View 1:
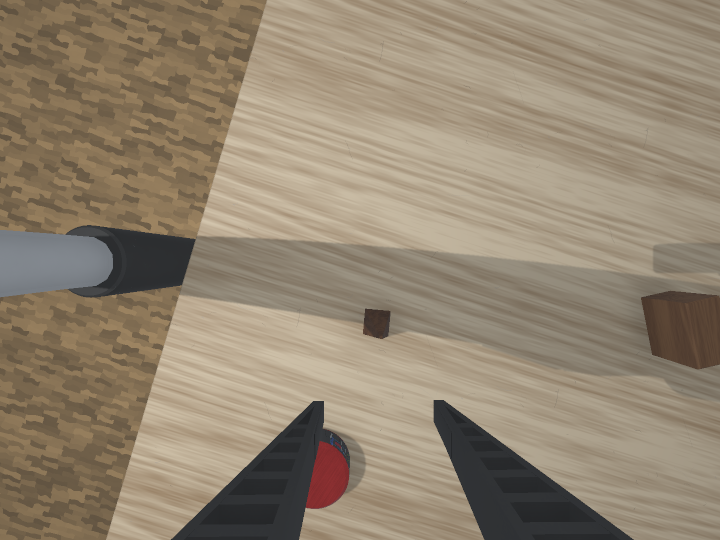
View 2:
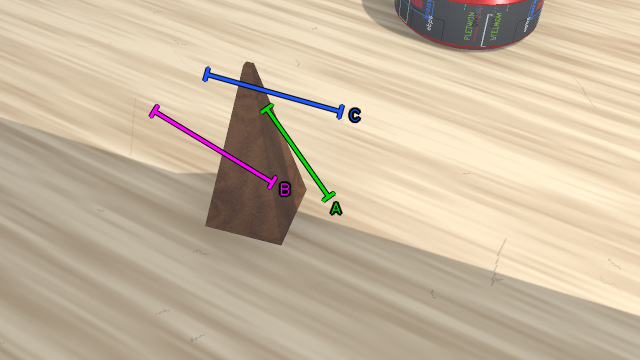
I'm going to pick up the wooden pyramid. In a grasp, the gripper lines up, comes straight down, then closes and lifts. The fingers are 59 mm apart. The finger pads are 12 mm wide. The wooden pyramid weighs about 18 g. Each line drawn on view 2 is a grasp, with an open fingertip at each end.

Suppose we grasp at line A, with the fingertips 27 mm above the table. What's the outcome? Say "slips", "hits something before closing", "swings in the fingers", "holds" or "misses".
slips
